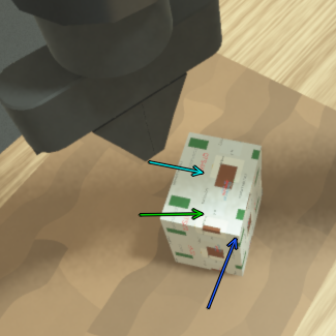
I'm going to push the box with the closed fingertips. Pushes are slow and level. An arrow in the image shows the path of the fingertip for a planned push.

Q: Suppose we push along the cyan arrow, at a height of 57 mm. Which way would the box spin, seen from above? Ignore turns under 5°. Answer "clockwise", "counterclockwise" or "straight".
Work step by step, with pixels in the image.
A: The push goes from (149, 162) to (201, 172).
In the image, it goes mostly right.
The center of mass is at (216, 206).
The push's line passes above the center of mass.
Pushing right, above the center of mass, turns it clockwise.
Answer: clockwise
